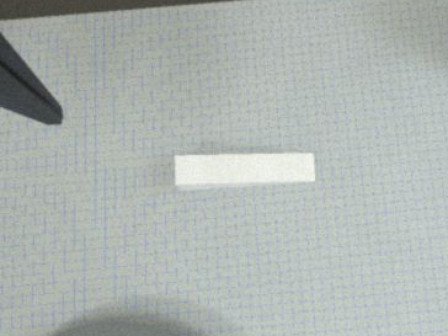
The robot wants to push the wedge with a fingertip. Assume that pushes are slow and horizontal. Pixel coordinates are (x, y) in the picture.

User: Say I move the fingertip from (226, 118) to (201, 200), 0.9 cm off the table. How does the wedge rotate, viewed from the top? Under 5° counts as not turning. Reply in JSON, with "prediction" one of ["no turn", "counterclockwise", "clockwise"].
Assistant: {"prediction": "counterclockwise"}
